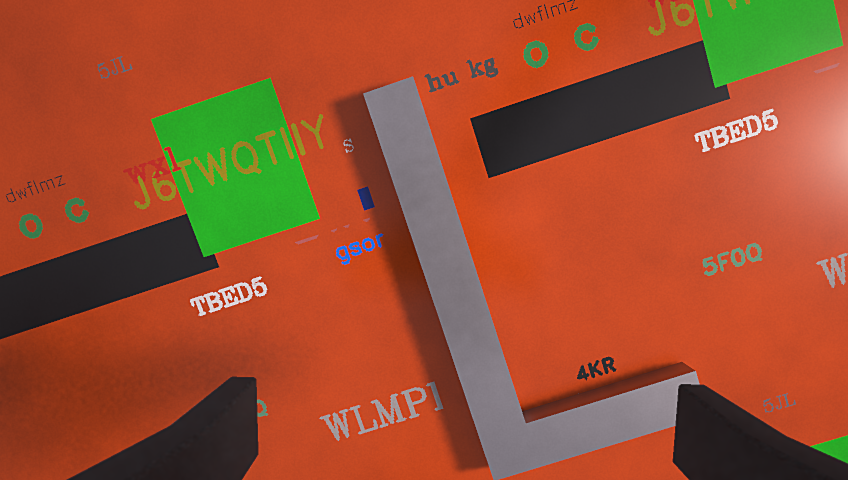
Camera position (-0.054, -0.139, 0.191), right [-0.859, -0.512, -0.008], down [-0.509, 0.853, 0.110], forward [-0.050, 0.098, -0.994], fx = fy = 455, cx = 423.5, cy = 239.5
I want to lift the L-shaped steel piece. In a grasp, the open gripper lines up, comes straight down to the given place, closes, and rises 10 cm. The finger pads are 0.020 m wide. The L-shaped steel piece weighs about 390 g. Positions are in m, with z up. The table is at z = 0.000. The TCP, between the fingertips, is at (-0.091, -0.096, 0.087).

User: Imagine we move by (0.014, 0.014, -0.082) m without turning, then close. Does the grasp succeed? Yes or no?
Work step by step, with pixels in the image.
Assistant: Open fingertips: (285, 331) and (523, 334)
Their height above the table: 0.005 m
Way in: clear.
The fingers overlap it by 0.005 m from their tips.
Width at the pads: 0.024 m
Once gripped, the pads press on it head-on.
Weight: about 390 g
Center of mass: (503, 325), 0.014 m horizontally from the middle of where it's gripped
The pads can hold that.
Answer: Yes
